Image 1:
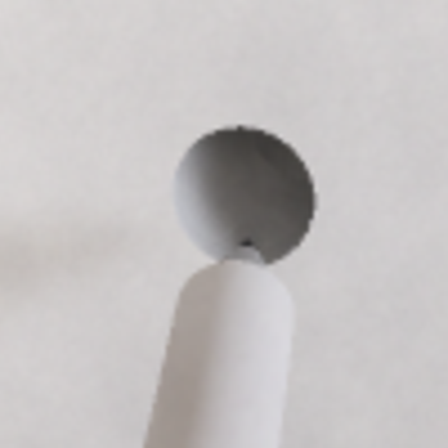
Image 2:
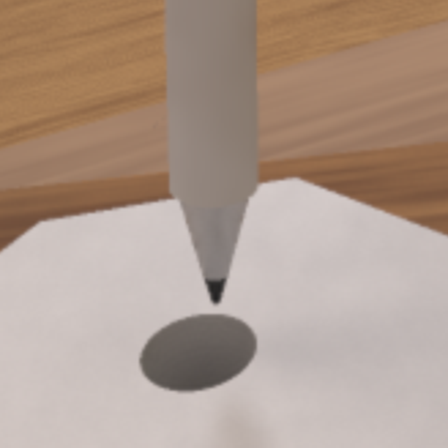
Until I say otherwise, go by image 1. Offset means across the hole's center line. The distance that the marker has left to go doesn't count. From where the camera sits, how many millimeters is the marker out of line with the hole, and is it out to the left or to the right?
2.2 mm, to the right
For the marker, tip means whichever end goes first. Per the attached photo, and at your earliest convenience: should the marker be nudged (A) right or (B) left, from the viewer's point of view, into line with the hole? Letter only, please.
B
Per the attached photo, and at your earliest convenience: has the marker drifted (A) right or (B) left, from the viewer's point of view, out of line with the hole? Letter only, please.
A
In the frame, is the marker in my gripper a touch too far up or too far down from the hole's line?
down
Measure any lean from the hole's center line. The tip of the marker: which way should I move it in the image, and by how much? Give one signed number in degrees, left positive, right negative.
-9°
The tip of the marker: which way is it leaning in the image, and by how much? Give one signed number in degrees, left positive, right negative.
9°
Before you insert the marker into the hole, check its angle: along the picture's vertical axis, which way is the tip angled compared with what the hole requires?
Up
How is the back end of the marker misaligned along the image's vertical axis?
Tilted down
